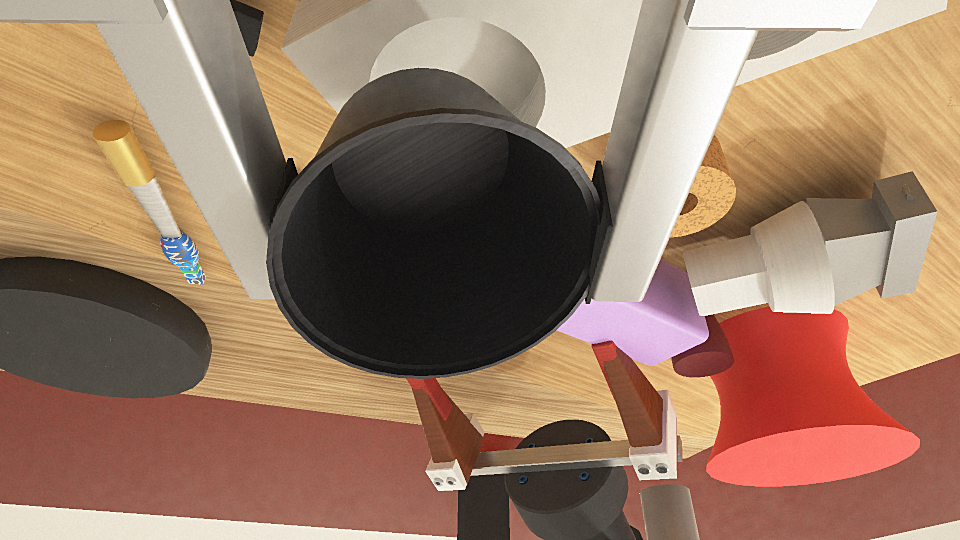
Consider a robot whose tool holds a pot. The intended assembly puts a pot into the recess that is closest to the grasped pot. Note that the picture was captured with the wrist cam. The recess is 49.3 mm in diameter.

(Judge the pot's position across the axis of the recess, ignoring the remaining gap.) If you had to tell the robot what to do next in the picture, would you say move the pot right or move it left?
I'd say move it right.
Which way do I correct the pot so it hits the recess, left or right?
right
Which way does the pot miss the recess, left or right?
left
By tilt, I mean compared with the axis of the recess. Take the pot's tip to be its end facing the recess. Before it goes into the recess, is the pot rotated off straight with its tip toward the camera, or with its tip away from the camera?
It's rotated with its tip away from the camera.
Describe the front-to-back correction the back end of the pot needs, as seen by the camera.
Leaning away from the camera
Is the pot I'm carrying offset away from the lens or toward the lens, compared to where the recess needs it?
It's offset away from the lens.
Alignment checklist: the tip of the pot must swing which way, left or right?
right
